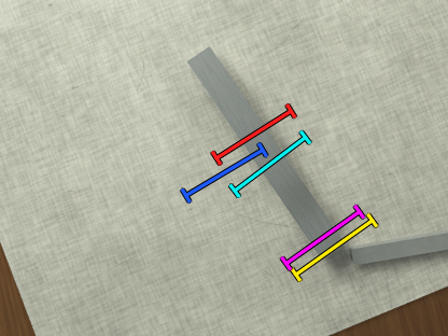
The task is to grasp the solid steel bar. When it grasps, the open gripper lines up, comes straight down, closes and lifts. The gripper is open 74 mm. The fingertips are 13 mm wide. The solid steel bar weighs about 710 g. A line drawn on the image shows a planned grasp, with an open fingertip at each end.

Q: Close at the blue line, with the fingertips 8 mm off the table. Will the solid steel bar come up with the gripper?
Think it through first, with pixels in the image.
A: Open fingertips: (185, 195) and (262, 149)
Way in: a finger hits the solid steel bar at (268, 157).
Answer: No
